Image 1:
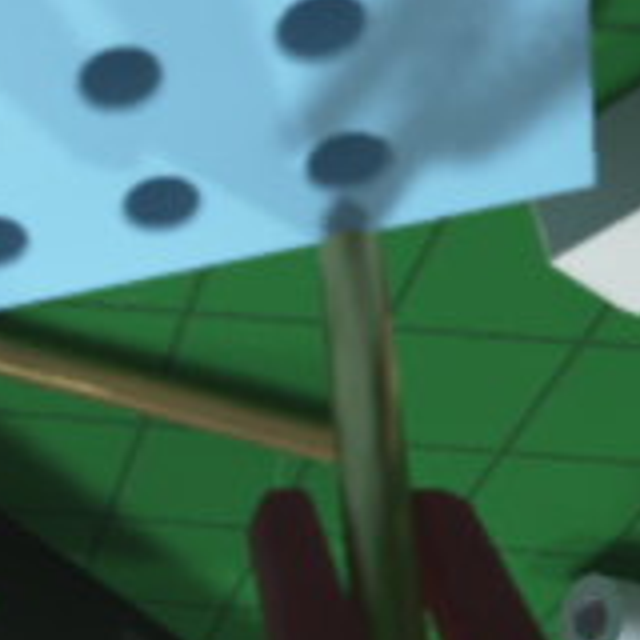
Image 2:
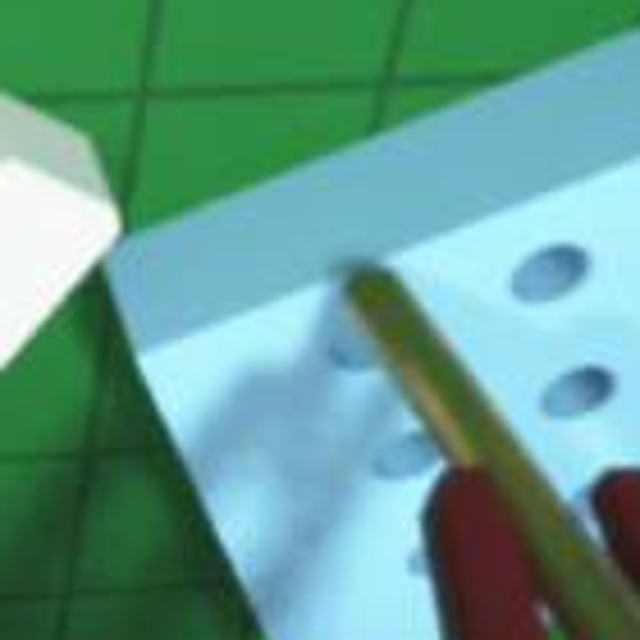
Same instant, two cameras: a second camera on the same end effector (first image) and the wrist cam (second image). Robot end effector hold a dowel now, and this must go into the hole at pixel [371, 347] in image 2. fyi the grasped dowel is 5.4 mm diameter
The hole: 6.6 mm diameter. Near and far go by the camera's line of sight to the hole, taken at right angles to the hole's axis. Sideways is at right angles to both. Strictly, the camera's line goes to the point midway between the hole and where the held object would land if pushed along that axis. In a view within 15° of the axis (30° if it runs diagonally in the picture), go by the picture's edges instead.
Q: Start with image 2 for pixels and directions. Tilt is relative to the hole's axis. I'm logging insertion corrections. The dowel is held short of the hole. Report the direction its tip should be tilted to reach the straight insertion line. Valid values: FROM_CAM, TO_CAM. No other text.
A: TO_CAM
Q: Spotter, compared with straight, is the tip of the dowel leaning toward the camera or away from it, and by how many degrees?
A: Away from the camera, 2.3°
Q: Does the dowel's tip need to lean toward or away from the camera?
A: It needs to lean toward the camera.
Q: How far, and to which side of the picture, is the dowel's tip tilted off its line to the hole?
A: 4.6° to the left
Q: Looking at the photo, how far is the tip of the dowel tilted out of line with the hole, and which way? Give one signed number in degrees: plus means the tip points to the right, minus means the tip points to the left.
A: -4.6°
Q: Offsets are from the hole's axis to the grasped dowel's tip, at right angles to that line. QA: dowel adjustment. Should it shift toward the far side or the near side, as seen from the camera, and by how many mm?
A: Far side, 8.1 mm
